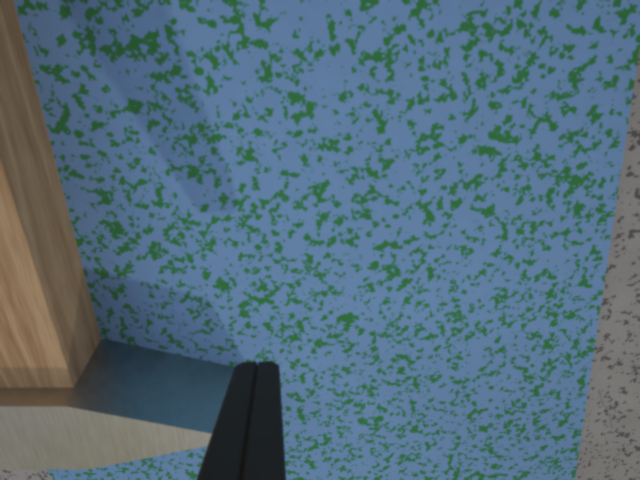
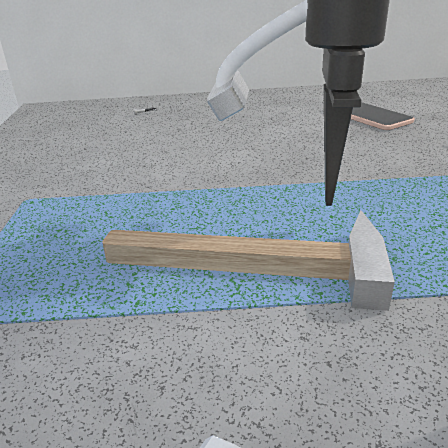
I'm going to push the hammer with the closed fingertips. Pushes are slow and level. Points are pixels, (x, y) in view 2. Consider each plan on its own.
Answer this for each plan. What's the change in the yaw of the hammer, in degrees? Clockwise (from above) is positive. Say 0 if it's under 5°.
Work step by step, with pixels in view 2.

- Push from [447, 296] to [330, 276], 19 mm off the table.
Center of mass: [348, 260]
Looking along the push, its line passes 34 mm left of the center of mass.
Pushing on the left turns it clockwise.
Answer: 39

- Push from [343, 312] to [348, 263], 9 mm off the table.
Center of mass: [348, 260]
The line of the push goes through the center of mass.
That leaves almost no lever to turn it.
Answer: 0
